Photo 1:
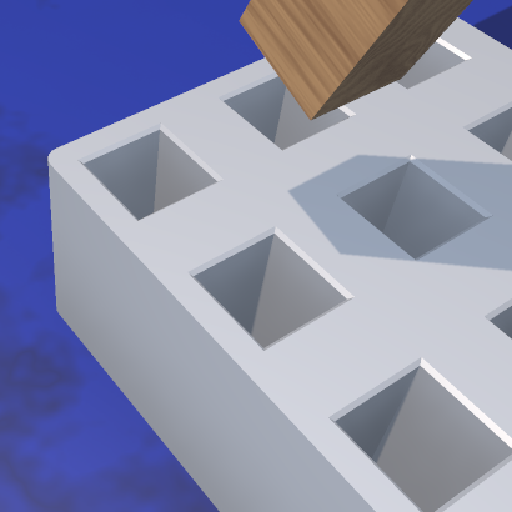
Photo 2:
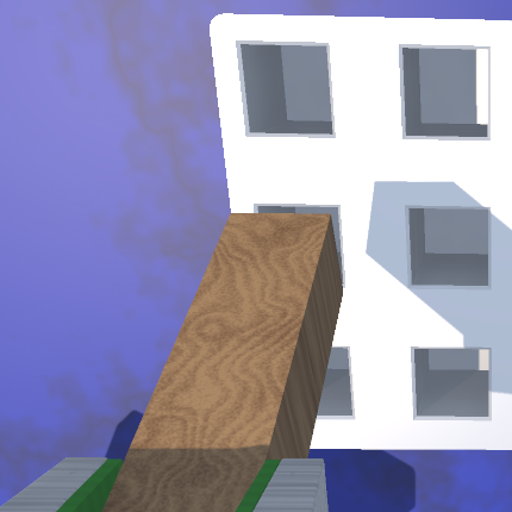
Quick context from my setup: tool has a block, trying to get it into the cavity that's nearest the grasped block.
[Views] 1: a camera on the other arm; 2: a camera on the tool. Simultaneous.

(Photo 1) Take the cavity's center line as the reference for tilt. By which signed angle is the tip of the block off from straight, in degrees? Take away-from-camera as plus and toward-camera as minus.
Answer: +13°
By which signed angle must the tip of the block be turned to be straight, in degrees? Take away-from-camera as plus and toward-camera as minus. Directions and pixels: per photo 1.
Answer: -13°
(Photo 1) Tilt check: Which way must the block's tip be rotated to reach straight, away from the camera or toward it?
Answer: The tip must be rotated 13° toward the camera.
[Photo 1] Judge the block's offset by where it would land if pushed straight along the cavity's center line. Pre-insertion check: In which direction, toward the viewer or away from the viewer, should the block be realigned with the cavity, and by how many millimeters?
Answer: Toward the viewer, 13.1 mm
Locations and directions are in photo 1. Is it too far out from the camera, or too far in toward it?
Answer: Too far out from the camera, 13.1 mm.
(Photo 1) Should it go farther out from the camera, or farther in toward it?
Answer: Farther in toward the camera, 13.1 mm.
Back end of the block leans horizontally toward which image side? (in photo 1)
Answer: Right
